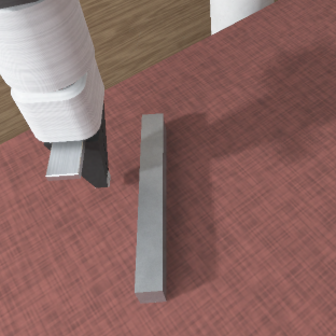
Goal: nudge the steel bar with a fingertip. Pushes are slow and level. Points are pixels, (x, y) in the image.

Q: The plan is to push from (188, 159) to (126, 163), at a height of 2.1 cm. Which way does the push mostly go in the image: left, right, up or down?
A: left

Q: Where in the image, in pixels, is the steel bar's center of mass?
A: (152, 198)

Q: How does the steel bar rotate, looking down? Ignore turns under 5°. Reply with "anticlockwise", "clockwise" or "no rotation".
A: anticlockwise
